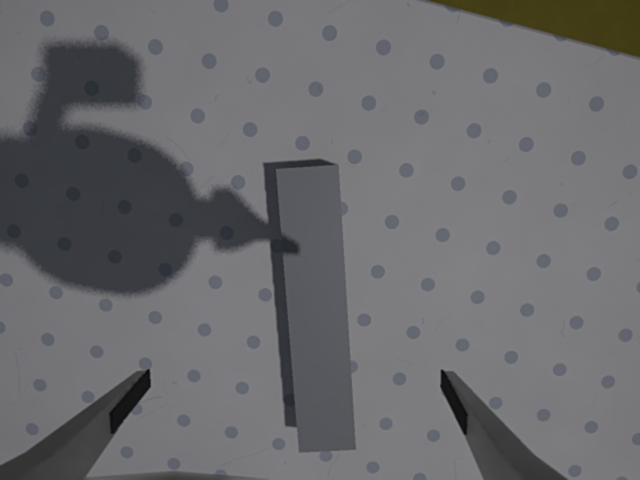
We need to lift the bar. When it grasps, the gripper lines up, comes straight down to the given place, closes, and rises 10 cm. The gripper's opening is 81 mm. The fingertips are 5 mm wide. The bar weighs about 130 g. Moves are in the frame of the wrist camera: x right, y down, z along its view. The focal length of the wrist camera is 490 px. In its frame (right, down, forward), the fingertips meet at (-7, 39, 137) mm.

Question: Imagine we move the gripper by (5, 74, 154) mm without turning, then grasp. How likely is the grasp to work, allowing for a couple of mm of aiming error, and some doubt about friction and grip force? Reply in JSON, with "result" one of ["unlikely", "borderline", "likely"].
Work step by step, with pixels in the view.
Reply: Open fingertips: (248, 428) and (385, 429)
Their height above the table: 17 mm
Way in: clear.
The fingers overlap it by 10 mm from their tips.
Width at the pads: 32 mm
Once gripped, the pads press on it head-on.
Weight: about 130 g
Center of mass: (318, 308), 73 mm horizontally from the middle of where it's gripped
The pads can hold that.
Answer: {"result": "likely"}

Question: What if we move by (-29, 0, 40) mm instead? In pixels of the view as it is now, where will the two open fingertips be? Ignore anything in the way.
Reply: (107, 346) and (331, 346)

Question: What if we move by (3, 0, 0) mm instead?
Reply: (160, 377) and (450, 378)

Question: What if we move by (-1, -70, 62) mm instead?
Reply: (200, 162) and (399, 160)

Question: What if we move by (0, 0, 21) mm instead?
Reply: (173, 359) and (424, 359)

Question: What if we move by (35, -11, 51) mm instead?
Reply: (287, 313) and (499, 313)

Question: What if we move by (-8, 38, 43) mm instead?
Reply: (169, 447) and (388, 448)
